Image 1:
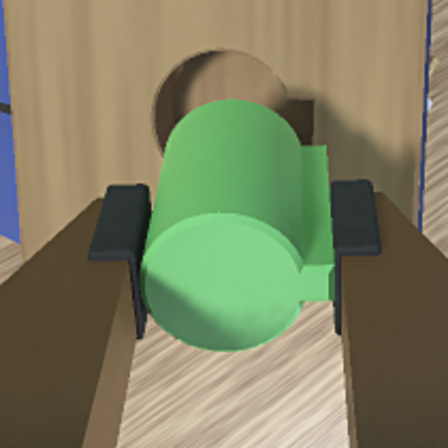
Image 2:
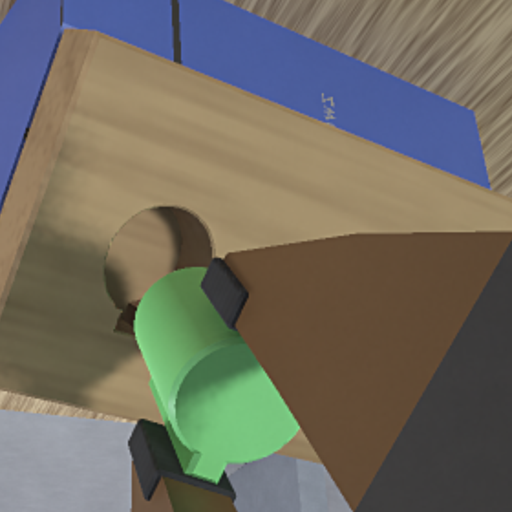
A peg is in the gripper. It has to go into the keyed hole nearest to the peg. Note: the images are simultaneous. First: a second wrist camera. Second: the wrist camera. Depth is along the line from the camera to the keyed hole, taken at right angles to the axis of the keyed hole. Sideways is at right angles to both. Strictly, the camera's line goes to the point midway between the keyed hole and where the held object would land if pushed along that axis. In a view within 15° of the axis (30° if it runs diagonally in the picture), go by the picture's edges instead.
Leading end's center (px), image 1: [234, 161]
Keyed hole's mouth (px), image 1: [222, 122]
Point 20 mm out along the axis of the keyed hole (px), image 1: [198, 146]
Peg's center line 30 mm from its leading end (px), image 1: [225, 269]
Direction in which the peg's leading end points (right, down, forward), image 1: [-0.03, -0.53, 0.84]
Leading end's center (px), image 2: [191, 320]
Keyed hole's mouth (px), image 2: [160, 265]
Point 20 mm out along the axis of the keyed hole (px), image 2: [210, 293]
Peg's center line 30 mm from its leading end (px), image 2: [233, 391]
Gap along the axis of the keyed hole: 20.4 mm
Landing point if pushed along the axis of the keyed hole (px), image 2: [142, 289]
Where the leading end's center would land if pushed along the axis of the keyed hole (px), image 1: [255, 134]

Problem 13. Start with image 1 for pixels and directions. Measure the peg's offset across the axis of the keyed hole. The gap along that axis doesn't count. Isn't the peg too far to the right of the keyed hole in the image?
Yes

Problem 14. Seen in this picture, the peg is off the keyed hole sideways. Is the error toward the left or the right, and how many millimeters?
Toward the right, 5.6 mm

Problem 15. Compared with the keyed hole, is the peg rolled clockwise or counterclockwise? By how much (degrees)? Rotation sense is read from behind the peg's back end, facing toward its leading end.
Counterclockwise, 1°

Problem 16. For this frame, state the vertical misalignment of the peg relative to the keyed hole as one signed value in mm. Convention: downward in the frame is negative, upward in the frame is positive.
-2.0 mm

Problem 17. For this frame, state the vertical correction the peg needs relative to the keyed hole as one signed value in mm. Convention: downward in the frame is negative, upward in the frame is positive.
+2.0 mm

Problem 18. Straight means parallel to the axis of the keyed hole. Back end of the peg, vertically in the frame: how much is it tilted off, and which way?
15°, down

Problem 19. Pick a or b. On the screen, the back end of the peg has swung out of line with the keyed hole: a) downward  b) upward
a
